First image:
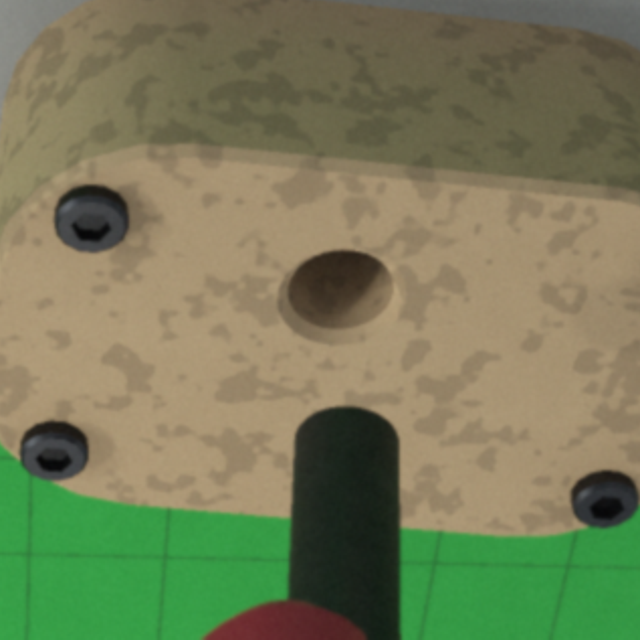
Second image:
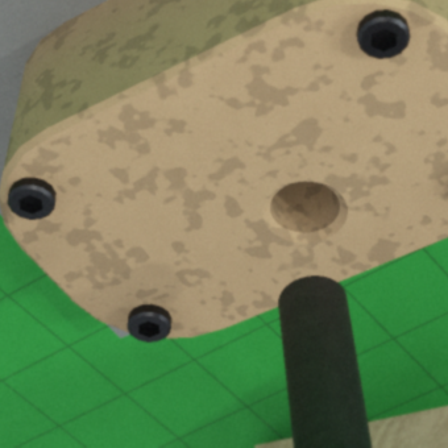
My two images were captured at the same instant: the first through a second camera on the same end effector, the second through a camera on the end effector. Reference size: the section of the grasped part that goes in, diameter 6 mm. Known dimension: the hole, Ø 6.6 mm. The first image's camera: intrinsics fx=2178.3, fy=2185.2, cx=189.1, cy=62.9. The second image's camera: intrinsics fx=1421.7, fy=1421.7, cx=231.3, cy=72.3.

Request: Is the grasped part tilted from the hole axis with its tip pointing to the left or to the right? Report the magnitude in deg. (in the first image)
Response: 6° right

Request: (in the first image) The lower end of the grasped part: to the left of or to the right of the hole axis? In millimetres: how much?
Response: 0.7 mm left

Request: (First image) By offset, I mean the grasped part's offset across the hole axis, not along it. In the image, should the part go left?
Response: No

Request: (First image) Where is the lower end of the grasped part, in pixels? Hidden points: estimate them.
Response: [346, 442]

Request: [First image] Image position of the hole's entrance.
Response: [341, 297]

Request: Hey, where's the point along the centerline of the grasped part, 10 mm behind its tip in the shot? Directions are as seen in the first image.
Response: [344, 582]

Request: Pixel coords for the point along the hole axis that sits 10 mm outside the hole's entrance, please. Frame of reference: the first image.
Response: [355, 415]

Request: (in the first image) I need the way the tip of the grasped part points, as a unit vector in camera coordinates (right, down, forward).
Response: [0.07, -0.60, 0.79]

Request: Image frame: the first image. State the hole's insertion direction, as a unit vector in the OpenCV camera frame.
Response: [-0.02, -0.59, 0.81]

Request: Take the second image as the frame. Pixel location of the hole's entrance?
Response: [305, 212]

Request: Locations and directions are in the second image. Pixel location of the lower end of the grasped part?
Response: [312, 301]

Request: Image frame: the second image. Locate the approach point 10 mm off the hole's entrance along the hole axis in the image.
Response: [308, 291]

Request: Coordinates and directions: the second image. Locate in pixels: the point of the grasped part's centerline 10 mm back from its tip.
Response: [324, 386]

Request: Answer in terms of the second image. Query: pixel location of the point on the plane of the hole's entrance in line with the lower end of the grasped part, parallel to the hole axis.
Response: [308, 207]

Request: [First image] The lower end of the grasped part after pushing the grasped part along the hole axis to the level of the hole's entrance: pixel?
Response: [330, 301]
